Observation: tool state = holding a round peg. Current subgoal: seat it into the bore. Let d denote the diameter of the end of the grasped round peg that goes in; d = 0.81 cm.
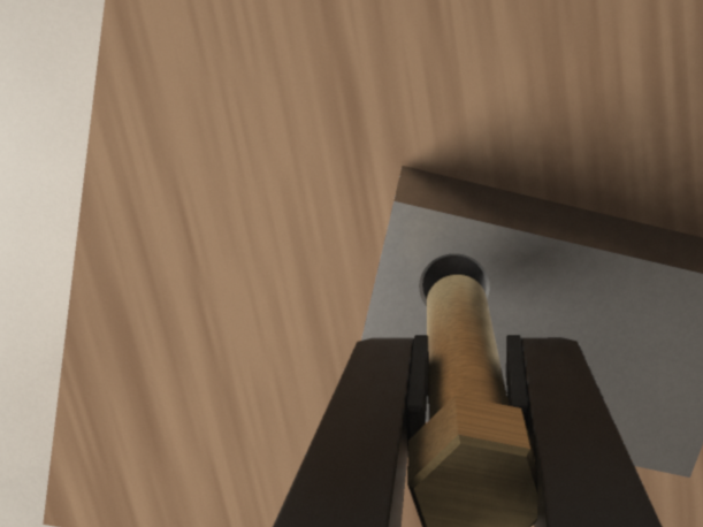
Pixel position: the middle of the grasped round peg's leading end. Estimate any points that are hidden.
[456, 303]

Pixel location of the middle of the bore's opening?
[454, 286]

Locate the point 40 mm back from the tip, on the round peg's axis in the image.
[474, 456]

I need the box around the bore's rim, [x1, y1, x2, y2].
[422, 256, 486, 316]

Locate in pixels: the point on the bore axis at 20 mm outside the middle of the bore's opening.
[454, 349]

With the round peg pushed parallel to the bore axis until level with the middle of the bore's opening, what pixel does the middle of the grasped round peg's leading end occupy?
[456, 279]

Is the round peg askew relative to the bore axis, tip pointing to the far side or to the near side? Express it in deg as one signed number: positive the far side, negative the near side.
3

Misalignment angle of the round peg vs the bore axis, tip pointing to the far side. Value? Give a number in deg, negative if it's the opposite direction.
3

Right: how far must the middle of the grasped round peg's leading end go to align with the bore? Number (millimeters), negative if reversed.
-0.3

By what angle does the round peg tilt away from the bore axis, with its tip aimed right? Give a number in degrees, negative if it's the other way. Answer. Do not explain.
-2

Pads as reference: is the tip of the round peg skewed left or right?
left
